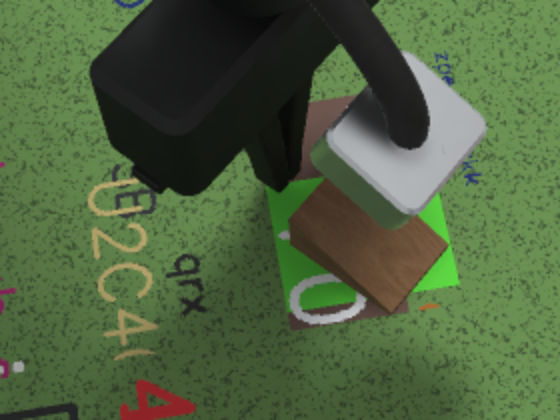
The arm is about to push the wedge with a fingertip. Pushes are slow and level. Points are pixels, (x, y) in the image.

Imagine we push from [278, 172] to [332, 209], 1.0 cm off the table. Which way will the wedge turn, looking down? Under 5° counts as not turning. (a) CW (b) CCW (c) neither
c
